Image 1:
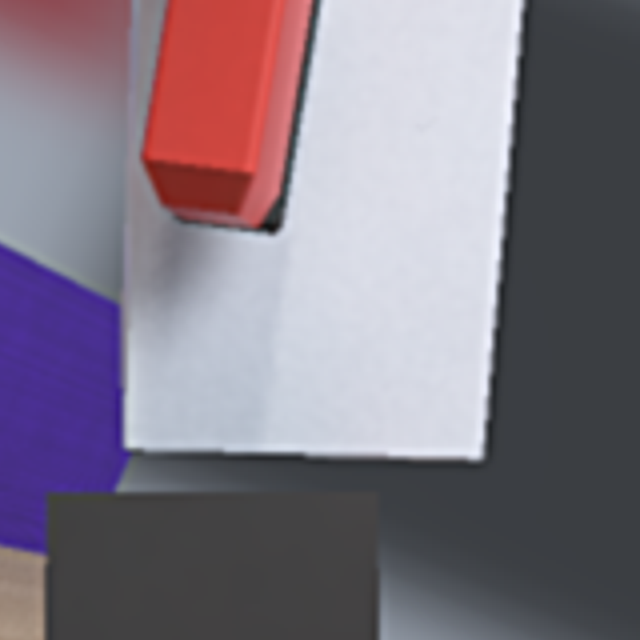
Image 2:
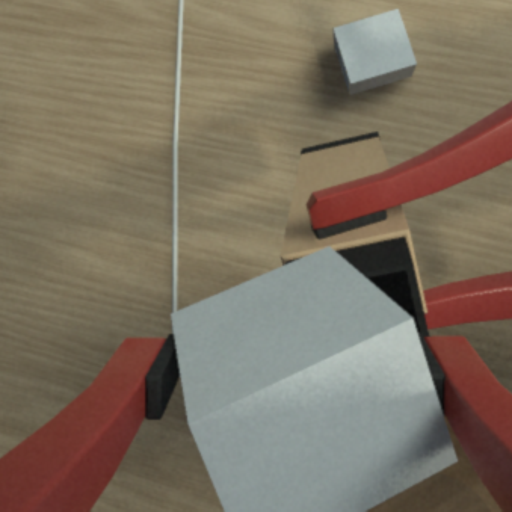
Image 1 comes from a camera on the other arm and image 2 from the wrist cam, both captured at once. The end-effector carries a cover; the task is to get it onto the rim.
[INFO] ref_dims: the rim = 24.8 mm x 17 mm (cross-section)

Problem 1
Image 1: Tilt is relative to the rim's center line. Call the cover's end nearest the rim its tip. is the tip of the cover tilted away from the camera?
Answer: yes
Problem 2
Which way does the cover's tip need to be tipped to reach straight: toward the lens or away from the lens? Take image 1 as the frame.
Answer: Toward the lens, by 20°.
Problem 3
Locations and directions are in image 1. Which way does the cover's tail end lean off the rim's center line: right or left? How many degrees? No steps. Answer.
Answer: Right, 3°
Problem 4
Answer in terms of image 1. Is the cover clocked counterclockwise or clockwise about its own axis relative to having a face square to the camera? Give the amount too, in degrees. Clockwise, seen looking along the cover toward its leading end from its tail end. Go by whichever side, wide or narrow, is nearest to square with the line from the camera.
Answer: Counterclockwise, 7°
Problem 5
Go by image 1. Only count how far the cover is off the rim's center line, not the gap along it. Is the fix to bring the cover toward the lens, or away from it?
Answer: Toward the lens, 14 mm.
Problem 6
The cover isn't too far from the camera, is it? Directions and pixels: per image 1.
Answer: Yes, it is.
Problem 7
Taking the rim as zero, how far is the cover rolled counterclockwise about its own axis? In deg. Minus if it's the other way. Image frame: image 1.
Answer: 4
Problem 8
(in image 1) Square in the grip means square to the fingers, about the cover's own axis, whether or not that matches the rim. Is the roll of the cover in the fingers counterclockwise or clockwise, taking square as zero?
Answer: Counterclockwise
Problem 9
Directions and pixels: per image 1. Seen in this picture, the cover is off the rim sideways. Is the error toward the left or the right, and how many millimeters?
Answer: Toward the right, 4 mm
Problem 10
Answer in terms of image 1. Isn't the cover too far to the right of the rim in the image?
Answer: Yes
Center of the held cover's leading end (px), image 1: (279, 398)
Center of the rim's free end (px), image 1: (211, 501)
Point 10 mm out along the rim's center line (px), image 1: (211, 333)
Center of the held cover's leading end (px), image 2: (272, 332)
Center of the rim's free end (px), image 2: (356, 317)
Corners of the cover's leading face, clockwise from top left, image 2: (170, 313), (328, 245), (364, 350), (214, 421)
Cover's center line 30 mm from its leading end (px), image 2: (324, 429)
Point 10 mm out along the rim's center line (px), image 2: (358, 348)
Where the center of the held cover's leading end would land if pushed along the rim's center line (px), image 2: (276, 310)
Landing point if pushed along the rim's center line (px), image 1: (279, 509)
